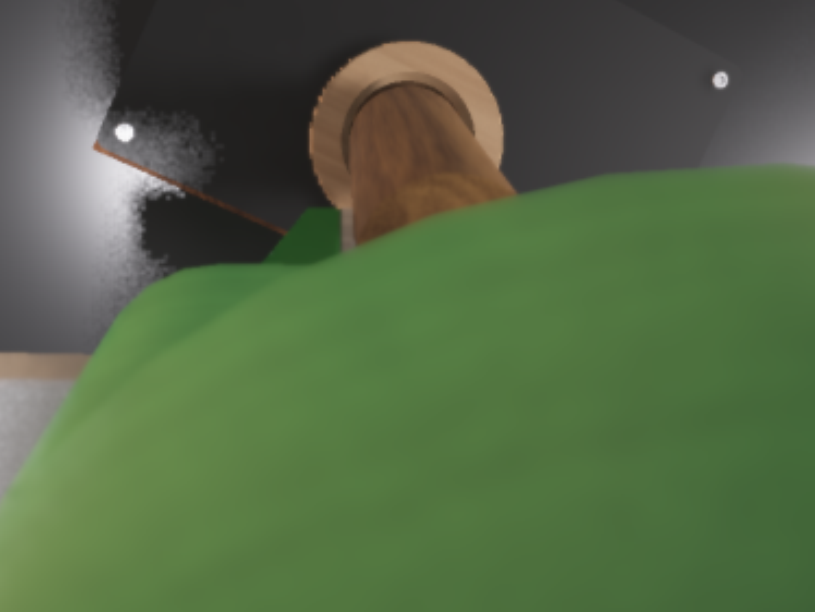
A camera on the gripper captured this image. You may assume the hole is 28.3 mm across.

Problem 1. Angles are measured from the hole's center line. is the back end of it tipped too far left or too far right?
left
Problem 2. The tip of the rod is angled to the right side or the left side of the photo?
It is angled to the right side.
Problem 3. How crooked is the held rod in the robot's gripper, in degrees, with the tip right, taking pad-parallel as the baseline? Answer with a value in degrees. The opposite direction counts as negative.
0.0
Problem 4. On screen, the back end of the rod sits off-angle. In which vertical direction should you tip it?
Up
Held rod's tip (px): (406, 143)
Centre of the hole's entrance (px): (408, 141)
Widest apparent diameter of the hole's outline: 121 px
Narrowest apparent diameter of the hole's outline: 116 px
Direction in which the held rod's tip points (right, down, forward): [0.01, -0.31, 0.95]
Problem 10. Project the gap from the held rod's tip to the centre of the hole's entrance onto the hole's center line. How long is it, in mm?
Unclear from nearly end-on: probably 0 to 8 mm. A look from the side would help.
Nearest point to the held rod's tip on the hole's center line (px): (412, 141)
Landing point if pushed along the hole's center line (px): (403, 143)
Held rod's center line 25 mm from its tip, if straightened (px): (433, 145)
